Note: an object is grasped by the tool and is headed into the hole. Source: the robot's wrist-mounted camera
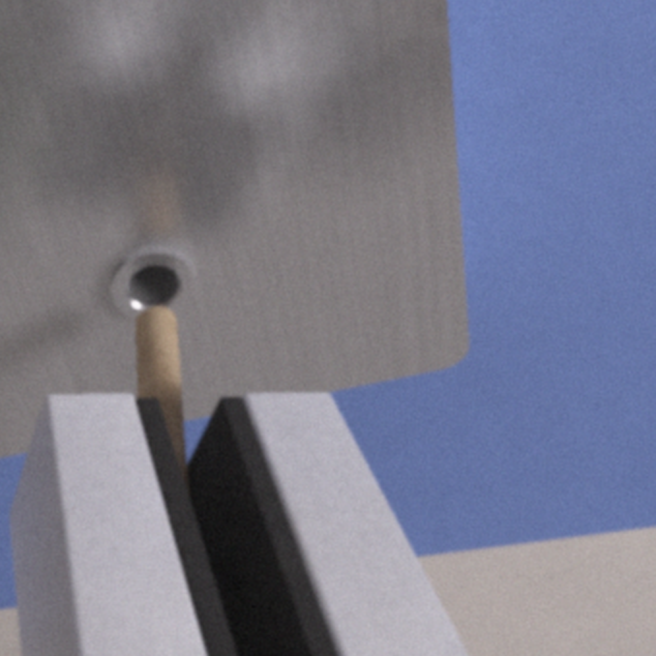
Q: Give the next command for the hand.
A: Swing the object's back end 2° nearer to the camera, pivoting on its tip. Move the object 1 mm nearer to the camera. Then push it straight in.
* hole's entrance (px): (153, 287)
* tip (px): (155, 322)
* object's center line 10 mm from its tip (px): (159, 386)
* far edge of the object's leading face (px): (155, 337)
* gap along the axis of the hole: 5 mm
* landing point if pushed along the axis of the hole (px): (155, 292)
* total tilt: 3°
